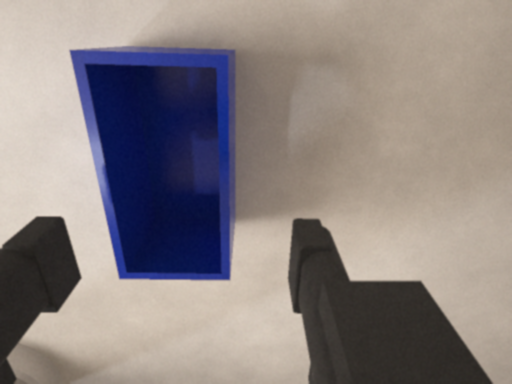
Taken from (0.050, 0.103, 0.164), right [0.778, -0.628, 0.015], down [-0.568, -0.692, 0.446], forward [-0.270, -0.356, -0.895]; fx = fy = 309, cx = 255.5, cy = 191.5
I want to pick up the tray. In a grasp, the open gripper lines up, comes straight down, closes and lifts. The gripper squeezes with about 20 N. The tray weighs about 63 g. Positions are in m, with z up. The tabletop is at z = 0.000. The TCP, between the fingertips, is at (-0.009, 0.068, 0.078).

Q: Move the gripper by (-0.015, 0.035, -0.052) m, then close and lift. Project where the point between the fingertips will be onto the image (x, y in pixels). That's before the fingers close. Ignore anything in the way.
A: (128, 151)

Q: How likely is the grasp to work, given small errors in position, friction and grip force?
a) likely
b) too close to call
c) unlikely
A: c
